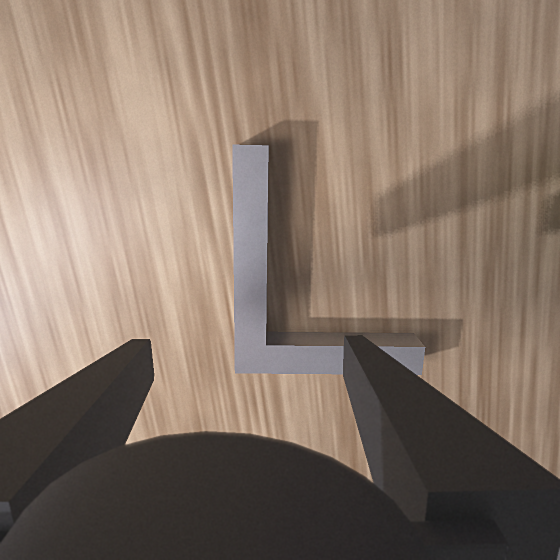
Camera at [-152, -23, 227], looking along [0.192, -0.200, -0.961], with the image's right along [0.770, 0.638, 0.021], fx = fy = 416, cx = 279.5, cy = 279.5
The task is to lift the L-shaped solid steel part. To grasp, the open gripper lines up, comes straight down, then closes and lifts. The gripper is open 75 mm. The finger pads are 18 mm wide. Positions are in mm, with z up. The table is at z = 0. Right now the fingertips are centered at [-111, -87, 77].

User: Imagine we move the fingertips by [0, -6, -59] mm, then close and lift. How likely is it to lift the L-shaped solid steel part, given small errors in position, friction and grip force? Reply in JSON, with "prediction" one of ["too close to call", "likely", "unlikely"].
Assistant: {"prediction": "too close to call"}

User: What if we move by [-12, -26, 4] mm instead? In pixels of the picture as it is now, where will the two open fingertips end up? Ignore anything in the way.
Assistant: [86, 391] and [278, 387]

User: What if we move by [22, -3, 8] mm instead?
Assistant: [190, 405] and [384, 402]
